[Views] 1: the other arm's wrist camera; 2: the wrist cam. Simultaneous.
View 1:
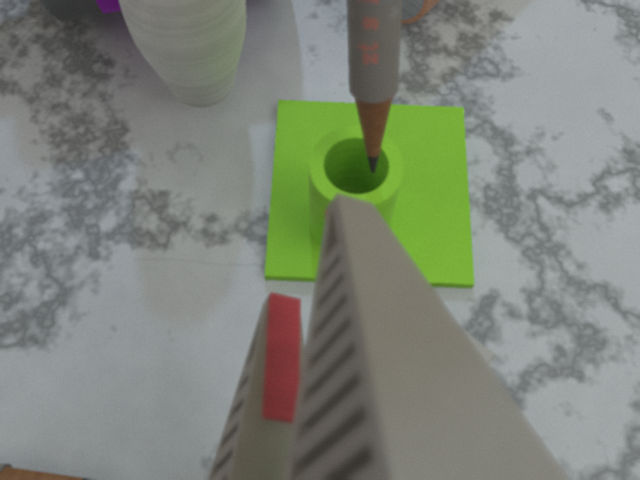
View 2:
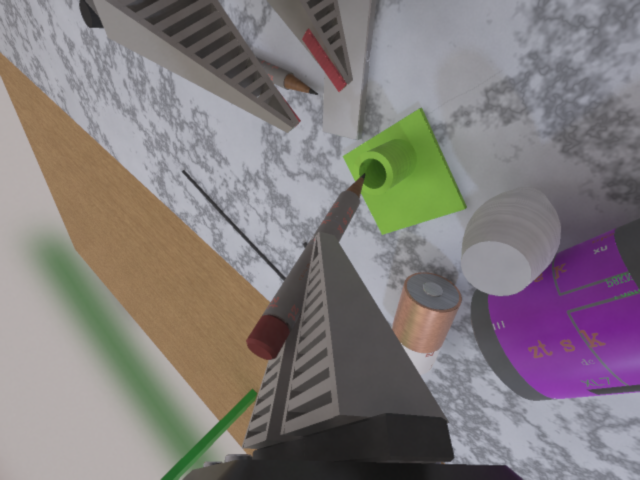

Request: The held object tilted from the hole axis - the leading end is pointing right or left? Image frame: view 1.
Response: Right
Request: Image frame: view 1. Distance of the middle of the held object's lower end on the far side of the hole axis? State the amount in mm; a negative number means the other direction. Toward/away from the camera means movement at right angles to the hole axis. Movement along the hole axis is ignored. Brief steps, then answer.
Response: View 1: leading end at (373, 171), hole at (356, 165)
View 2: leading end at (364, 174), hole at (372, 173)
Let g be the gap along the axis, d the offset away from view 1's camera, and s the offset to the right in view 1
s ≈ 4.1 mm
In view 1 it looks -1.0 mm out along the axis: 0.52 g + 0.86 d - 0.02 s = -1.0
In view 2 it looks -1.9 mm across the axis (down is positive): 0.99 d - 0.16 s = -1.9
Solving: g = 0.3 mm, d = -1.3 mm
Answer: -1.3
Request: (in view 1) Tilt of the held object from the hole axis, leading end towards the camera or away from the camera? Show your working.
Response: If it were straight, the held object would be seen about 31° from end-on
It's seen about 48° from end-on
Its back end leans 48 - 31 = 17° away from the camera, so its leading end points towards the camera
Answer: Towards
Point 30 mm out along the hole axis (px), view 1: (366, 85)
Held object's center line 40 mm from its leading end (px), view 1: (374, 14)
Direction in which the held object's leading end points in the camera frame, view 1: [0.05, 0.67, 0.74]
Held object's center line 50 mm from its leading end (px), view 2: (327, 237)
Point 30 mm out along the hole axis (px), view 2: (337, 193)
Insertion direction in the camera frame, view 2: [0.61, -0.43, 0.66]
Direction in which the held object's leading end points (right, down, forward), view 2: [0.39, -0.65, 0.65]
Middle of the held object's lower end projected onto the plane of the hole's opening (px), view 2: (364, 173)
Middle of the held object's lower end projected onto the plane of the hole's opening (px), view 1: (372, 172)
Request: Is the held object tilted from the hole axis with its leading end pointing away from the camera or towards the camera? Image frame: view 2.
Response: Away
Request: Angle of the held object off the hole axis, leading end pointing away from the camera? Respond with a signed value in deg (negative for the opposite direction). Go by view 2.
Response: +4
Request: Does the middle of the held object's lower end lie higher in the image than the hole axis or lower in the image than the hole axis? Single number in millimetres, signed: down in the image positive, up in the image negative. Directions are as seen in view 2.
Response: -1.8
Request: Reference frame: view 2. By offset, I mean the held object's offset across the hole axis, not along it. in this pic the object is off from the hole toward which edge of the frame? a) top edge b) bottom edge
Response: a
